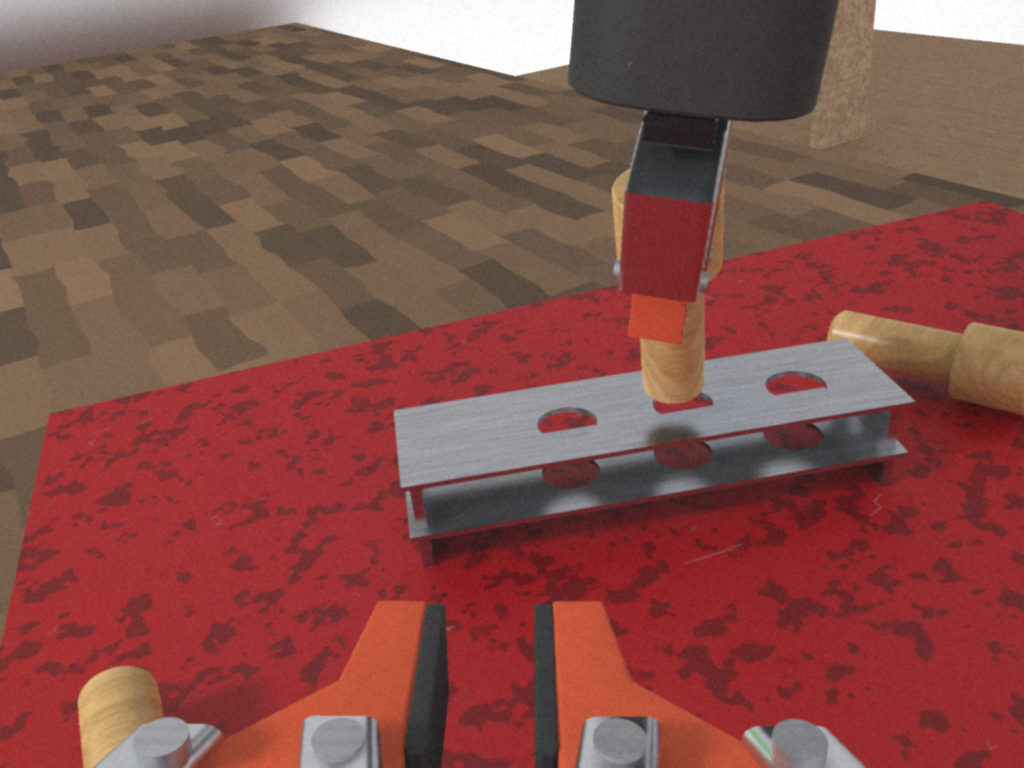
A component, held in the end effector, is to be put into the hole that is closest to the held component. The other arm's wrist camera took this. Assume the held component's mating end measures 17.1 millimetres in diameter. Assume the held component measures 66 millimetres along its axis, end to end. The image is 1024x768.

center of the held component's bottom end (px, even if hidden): (673, 387)
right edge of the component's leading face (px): (696, 386)
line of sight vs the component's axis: 46°
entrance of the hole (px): (682, 403)
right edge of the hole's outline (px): (713, 403)
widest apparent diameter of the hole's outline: 61 px
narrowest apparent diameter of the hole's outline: 30 px
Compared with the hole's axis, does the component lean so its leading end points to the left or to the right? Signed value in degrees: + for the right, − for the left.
1
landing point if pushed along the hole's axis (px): (673, 409)
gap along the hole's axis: 7.4 mm
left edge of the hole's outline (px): (652, 403)
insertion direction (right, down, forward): [0.09, 0.87, 0.49]
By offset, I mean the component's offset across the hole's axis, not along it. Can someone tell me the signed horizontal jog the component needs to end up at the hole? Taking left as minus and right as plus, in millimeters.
+2.6 mm
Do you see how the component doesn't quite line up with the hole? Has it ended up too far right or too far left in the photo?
It's ended up too far left.
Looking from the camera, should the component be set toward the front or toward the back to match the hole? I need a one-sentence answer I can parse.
It should be set toward the back.
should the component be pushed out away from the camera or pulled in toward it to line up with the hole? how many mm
pushed out away from the camera, 3.2 mm
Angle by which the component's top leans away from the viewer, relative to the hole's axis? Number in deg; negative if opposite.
-14
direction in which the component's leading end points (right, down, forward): [0.14, 0.72, 0.68]
